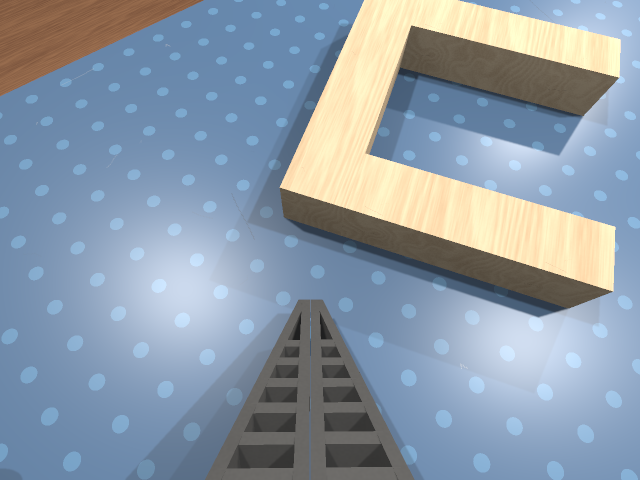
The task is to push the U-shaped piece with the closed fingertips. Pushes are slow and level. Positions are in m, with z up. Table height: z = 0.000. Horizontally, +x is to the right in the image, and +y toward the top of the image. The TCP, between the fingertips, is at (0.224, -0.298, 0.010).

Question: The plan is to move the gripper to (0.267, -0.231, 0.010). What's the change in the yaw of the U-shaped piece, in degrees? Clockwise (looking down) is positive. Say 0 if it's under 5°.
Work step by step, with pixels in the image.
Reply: The push goes from (310, 309) to (415, 151).
In the image, it goes mostly up.
The center of mass is at (434, 117).
The push's line passes through the center of mass.
Pushing up, through the center of mass, slides it with almost no turn.
Answer: 0

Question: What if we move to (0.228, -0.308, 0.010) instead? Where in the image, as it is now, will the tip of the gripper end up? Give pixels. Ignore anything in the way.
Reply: (320, 339)
